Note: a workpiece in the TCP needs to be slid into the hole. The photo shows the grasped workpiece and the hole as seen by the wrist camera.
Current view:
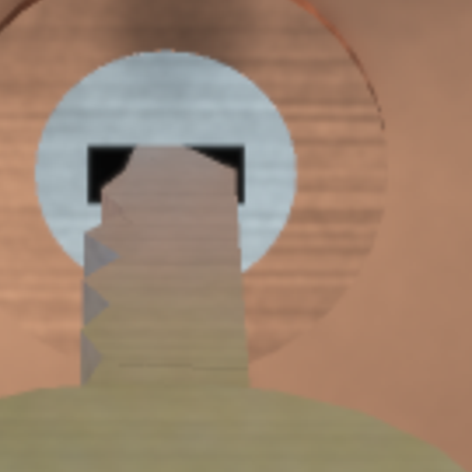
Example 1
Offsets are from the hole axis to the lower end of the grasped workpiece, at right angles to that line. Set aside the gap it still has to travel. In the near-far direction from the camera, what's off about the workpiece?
It's too near the camera.

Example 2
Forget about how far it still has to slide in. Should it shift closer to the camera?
No

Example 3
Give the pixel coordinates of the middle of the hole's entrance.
(165, 174)

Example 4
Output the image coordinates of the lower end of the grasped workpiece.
(158, 168)

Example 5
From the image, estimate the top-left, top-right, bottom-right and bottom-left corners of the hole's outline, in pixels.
(86, 143), (244, 144), (244, 204), (86, 203)

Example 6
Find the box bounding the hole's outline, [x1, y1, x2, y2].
[86, 143, 244, 204]

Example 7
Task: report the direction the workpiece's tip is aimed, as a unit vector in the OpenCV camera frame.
[0.01, -0.20, 0.98]

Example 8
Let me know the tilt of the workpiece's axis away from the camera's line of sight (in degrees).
24 degrees

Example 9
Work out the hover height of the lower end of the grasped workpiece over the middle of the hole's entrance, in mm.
5.0 mm

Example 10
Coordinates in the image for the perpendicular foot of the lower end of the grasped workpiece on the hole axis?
(165, 216)

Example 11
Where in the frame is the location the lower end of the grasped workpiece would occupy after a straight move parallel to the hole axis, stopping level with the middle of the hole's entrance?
(158, 127)
